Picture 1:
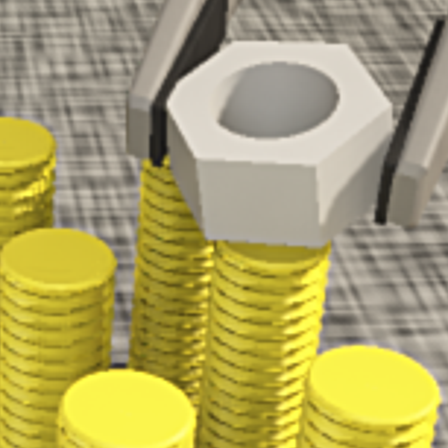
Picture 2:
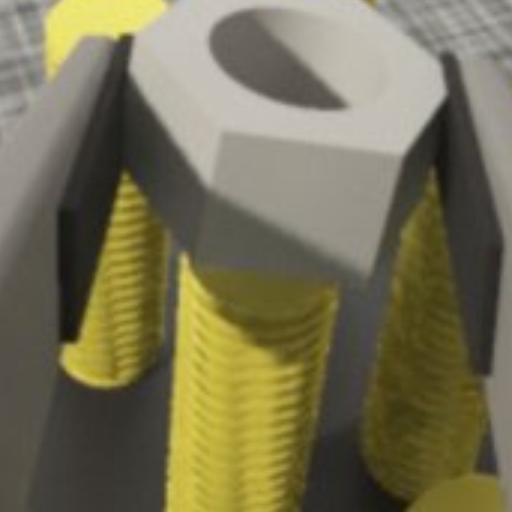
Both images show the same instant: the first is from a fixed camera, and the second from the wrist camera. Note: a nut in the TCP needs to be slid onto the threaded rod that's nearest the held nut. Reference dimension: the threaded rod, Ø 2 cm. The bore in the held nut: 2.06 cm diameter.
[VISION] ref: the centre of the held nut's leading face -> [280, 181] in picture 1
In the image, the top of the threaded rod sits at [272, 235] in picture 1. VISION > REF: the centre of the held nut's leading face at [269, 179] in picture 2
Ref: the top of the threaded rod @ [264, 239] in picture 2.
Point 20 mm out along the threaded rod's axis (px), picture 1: [284, 130]
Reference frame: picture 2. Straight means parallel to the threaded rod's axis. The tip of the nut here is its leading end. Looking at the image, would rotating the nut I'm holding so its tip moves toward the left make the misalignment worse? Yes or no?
Yes
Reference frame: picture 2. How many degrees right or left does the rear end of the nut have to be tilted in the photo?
5° left.
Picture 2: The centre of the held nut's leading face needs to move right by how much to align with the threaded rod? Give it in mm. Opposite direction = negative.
0
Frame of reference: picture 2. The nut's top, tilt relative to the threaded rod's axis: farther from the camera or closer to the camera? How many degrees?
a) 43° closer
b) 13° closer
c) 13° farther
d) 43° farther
c
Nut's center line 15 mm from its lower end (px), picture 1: [274, 109]
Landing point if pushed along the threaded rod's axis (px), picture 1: [273, 236]
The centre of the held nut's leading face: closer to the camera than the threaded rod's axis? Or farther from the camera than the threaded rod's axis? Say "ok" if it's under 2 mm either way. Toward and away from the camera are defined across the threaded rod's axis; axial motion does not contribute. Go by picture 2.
ok
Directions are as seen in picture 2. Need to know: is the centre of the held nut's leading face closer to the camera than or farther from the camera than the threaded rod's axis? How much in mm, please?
0 mm
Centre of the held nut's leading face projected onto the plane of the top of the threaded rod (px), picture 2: [262, 238]
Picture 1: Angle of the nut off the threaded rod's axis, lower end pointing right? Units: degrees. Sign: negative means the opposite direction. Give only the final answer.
9
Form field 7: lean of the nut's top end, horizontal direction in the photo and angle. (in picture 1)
Left, 9°
